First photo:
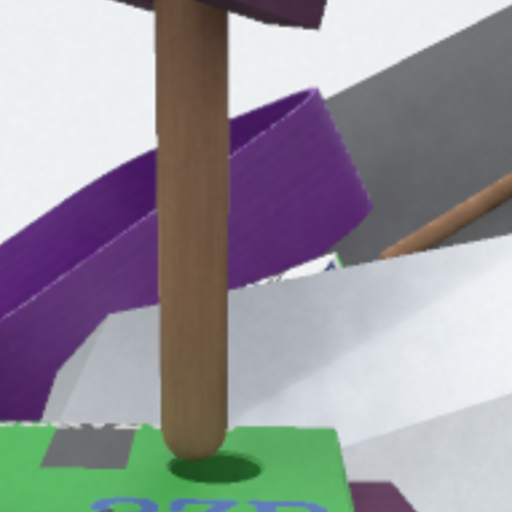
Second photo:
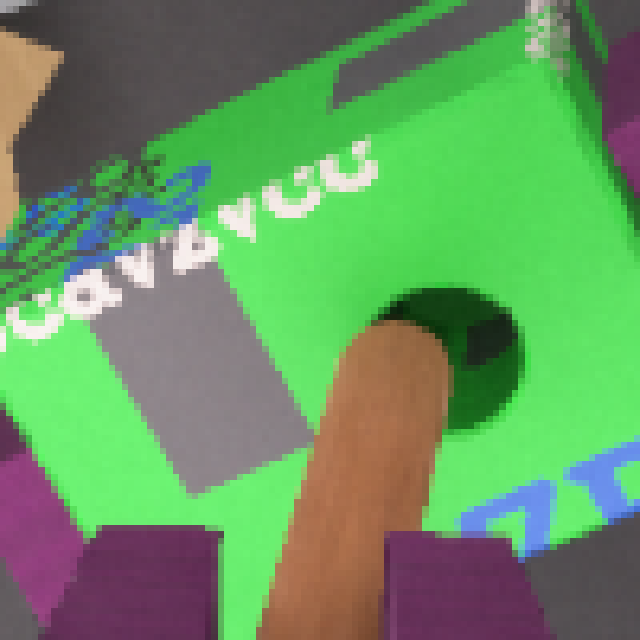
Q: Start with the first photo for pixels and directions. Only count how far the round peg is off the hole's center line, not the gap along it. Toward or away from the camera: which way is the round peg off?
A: Away from the camera
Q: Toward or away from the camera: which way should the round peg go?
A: Toward the camera
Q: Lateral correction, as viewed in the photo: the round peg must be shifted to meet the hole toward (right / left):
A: Right
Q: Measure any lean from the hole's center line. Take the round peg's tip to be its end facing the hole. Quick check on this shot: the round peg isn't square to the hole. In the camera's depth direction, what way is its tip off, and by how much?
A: Toward the camera, 2°
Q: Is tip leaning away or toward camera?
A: toward
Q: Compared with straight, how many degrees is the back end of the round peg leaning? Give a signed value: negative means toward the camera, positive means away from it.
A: +2°
